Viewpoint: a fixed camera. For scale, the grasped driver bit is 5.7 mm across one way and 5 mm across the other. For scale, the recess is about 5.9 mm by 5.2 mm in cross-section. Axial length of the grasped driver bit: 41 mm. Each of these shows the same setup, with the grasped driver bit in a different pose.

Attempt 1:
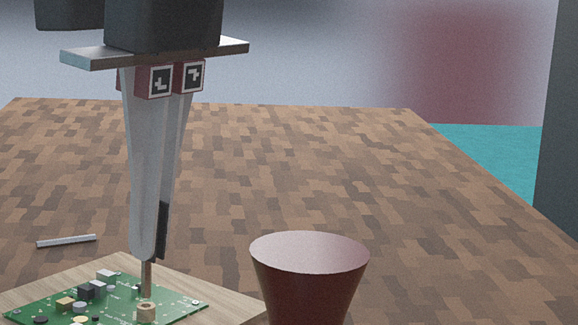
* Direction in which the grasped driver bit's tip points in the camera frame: [-0.05, 0.97, 0.25]

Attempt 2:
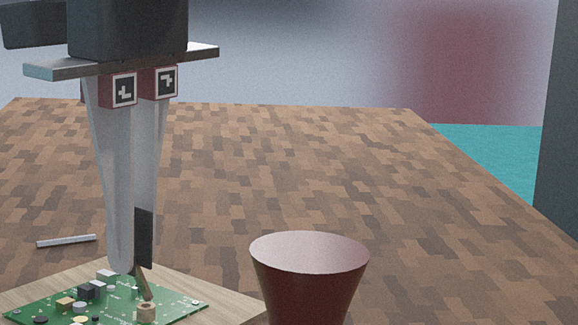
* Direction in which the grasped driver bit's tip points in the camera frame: [0.22, 0.81, 0.55]

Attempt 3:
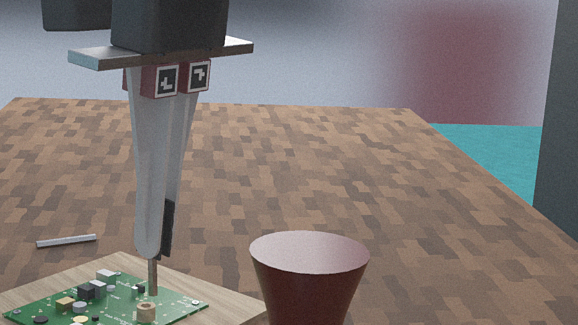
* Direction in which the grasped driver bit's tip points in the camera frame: [-0.01, 0.98, 0.21]

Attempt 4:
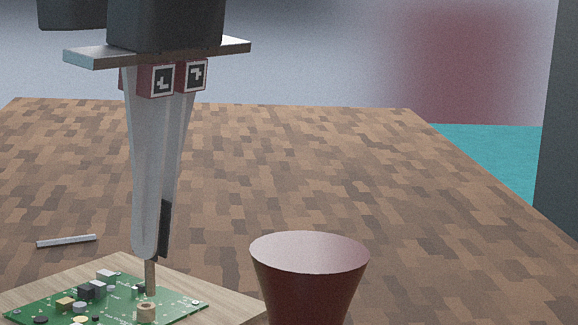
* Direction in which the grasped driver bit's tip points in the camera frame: [-0.02, 0.96, 0.26]

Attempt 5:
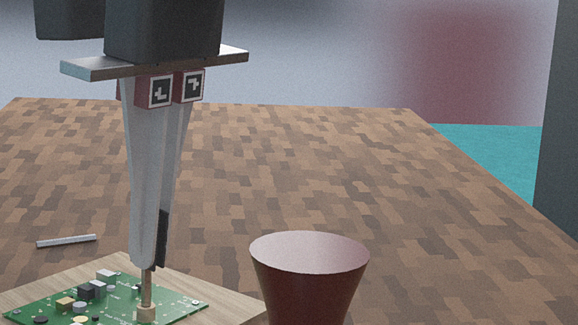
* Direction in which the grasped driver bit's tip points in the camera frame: [-0.05, 0.97, 0.25]

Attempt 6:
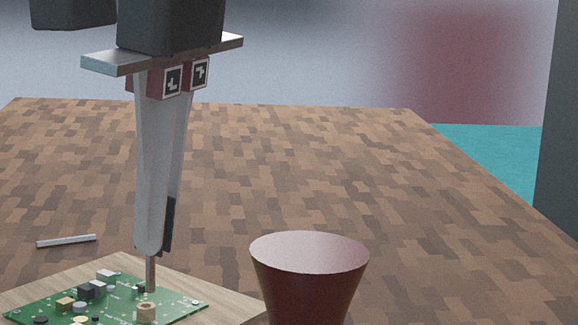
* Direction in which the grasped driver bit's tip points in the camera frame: [-0.04, 0.98, 0.19]

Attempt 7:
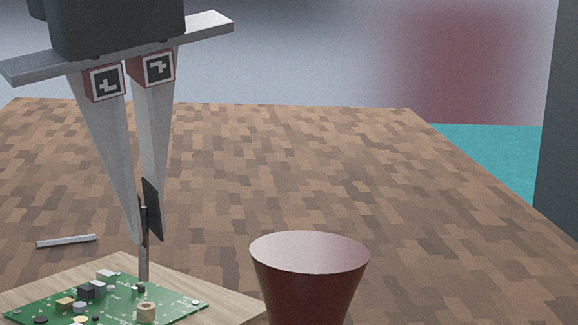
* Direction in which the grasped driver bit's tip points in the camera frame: [-0.01, 1.00, 0.10]

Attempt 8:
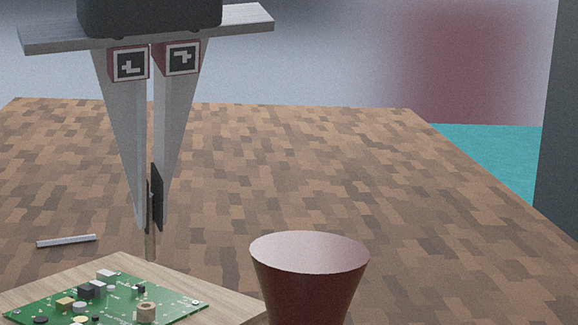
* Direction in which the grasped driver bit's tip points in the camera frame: [-0.06, 0.87, 0.49]
